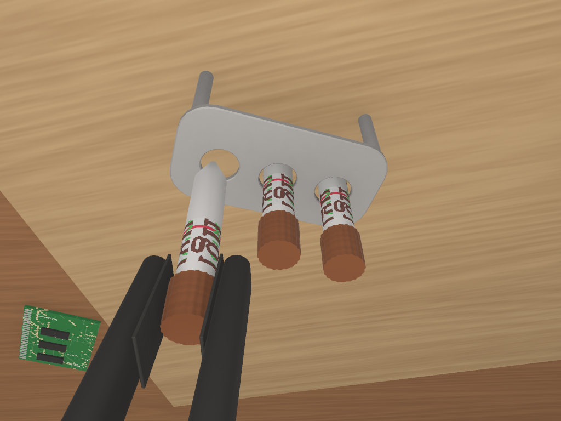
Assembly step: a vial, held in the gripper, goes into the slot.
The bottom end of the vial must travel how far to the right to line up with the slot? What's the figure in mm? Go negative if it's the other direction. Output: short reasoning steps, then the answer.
Tip at (213, 164), slot at (219, 165)
Gap along the axis ≈ 2.7 mm
Pushed straight in, it lands at (213, 159)
Its miss has a component of 6.8 px to the left
Scale that way ≈ 3.04 px/mm
Offset = 6.8 / 3.04 = 2.2 mm
Answer: 2.2

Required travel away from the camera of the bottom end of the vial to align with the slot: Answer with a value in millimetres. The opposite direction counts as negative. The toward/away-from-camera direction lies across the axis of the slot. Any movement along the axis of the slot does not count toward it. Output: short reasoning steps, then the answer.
Tip at (213, 164), slot at (219, 165)
Gap along the axis ≈ 2.7 mm
Pushed straight in, it lands at (213, 159)
Its miss has a component of 5.4 px nearer to the camera
Scale that way ≈ 2.43 px/mm
Offset = 5.4 / 2.43 = 2.2 mm
Answer: 2.2
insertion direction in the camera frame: [-0.01, -0.68, 0.74]
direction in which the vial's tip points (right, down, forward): [-0.01, -0.68, 0.74]
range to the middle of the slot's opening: 16.2 cm
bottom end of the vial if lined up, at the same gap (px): (219, 170)
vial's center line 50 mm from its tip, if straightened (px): (195, 283)
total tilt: 0 deg
